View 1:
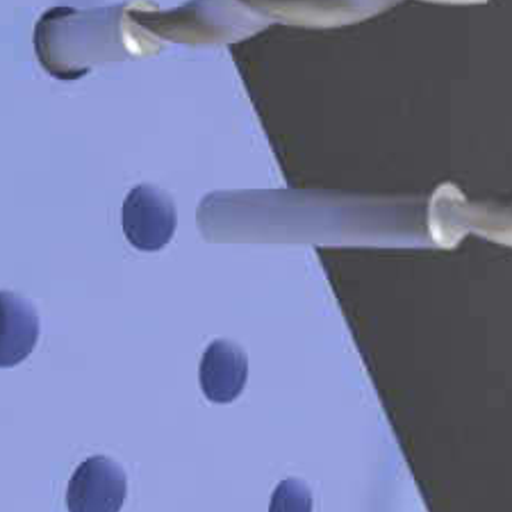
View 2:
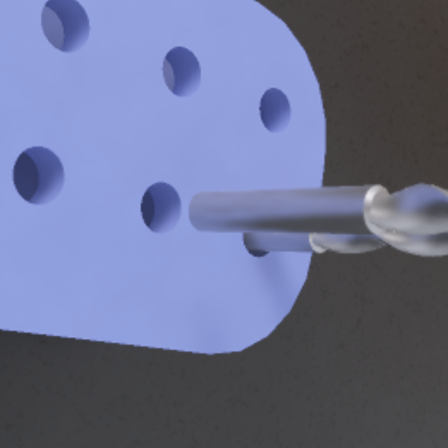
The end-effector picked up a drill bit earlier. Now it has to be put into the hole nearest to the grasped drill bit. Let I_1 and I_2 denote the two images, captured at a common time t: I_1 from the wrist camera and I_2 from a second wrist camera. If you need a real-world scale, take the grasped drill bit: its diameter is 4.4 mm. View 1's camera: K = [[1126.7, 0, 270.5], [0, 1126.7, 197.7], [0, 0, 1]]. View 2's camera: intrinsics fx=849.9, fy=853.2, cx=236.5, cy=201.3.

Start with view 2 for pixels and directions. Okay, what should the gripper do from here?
It's lined up and straight, so guide it straight in.
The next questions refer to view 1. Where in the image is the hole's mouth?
[149, 216]
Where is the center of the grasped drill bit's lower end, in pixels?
[212, 217]
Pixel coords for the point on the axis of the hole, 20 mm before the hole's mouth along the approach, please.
[316, 216]
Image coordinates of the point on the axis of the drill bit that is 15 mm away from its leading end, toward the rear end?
[348, 216]
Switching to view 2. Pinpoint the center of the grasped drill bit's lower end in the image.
[200, 211]
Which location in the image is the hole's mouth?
[161, 208]
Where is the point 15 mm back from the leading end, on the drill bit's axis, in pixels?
[303, 210]
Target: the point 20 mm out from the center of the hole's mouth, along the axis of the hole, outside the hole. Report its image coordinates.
[287, 205]
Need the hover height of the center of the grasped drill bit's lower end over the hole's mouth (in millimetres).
7.5
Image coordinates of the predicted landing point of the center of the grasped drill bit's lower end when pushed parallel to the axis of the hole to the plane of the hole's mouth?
[158, 212]
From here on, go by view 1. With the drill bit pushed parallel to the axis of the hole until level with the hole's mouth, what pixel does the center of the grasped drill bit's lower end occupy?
[156, 217]
